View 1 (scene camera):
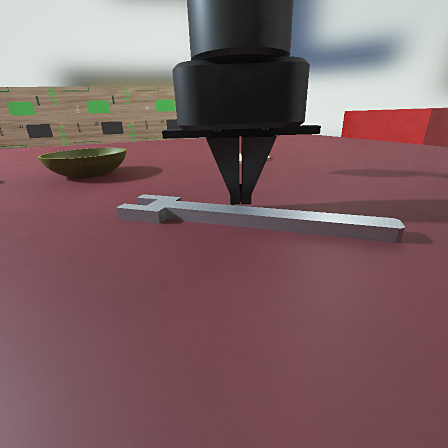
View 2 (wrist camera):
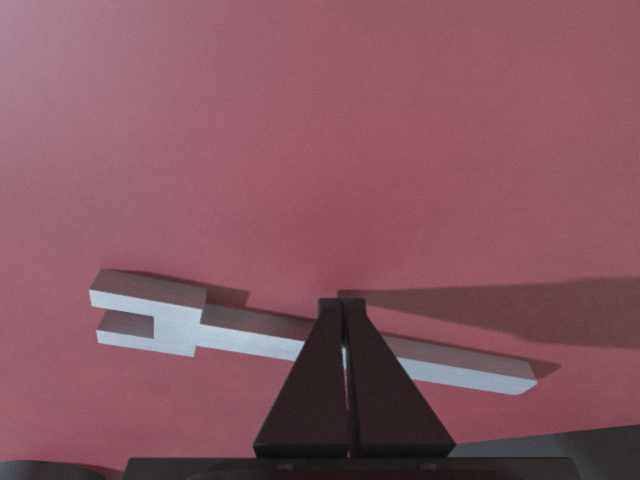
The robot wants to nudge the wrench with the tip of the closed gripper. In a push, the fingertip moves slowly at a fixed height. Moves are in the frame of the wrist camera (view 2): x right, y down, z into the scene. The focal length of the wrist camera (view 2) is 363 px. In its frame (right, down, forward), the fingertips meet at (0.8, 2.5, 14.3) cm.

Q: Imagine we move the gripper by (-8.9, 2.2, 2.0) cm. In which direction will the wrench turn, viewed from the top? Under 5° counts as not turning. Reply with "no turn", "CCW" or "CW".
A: CCW
